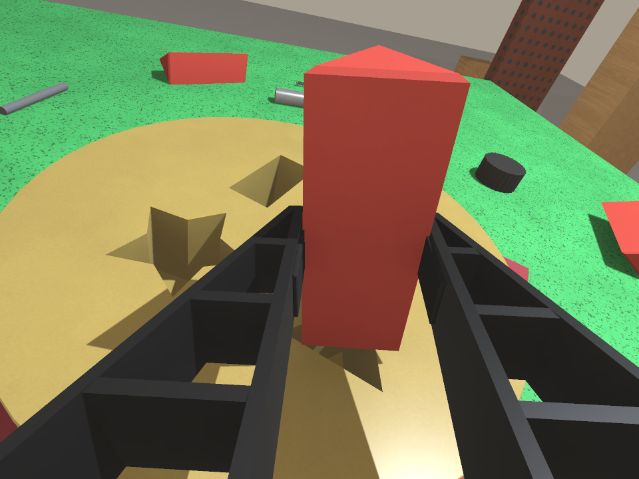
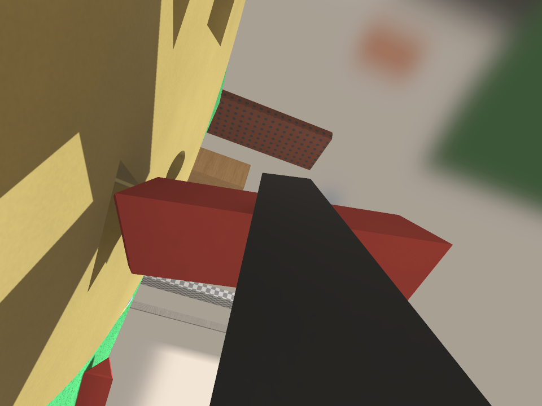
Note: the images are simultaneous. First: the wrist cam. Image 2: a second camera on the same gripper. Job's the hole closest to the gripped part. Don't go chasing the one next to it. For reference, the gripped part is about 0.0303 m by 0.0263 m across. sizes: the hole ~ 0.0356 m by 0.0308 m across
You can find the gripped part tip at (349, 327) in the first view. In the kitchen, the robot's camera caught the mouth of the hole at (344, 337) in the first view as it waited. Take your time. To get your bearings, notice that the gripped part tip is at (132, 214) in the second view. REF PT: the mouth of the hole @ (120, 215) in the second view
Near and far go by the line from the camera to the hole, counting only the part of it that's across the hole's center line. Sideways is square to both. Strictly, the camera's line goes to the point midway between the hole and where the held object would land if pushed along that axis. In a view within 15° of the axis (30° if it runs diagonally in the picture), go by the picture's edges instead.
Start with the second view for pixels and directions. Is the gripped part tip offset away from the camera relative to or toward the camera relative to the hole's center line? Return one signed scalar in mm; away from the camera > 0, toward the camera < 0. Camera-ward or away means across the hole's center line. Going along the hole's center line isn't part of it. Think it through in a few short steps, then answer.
The second view: tip at (132, 214), hole at (120, 215)
The first view: tip at (349, 327), hole at (344, 337)
Let g be the gap along the axis, d the offset away from the second view's camera, and s the offset downward in the second view
s ≈ -1.2 mm
In the second view it looks 2.8 mm out along the axis: 0.97 g + 0.25 d = 2.8
In the first view it looks 3.6 mm out along the axis: 0.61 g + 0.69 d - 0.4 s = 3.6
Solving: g = 2.2 mm, d = 2.6 mm
So: +2.6
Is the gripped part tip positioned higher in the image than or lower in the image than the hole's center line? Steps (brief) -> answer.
Tip at (132, 214), hole at (120, 215)
Gap along the axis ≈ 2.2 mm
Pushed straight in, it lands at (124, 211)
Its miss has a component of 4.7 px up in the image
Scale that way ≈ 3.78 px/mm
Offset = 4.7 / 3.78 = 1.2 mm
So: higher
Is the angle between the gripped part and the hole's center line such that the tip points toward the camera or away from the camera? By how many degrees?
6 degrees away
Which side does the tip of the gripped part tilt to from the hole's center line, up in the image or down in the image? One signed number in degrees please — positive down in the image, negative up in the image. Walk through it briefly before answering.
Tip at (132, 214)
50 mm back along its center line: (310, 240)
If it were straight, that would be at (300, 266)
The difference has a component of 26.6 px up in the image
At about 3.43 px/mm, that's 26.6 / 3.43 = 7.8 mm
Its rear end leans asin(7.8 / 50) = 9° that way, so its tip points down in the image
So: +9
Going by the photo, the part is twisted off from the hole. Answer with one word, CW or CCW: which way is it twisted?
CCW
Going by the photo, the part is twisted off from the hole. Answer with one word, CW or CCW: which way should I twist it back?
CW
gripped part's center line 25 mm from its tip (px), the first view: (356, 272)
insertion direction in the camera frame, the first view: [-0.23, 0.74, 0.63]
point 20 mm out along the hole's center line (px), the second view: (194, 237)
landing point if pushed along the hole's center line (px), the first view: (347, 331)
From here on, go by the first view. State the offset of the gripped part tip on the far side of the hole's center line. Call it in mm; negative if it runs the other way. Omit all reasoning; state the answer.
+2.8
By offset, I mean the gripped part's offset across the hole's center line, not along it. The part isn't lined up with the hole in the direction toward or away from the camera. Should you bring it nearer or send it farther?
Nearer
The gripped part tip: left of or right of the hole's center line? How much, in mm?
0.2 mm right
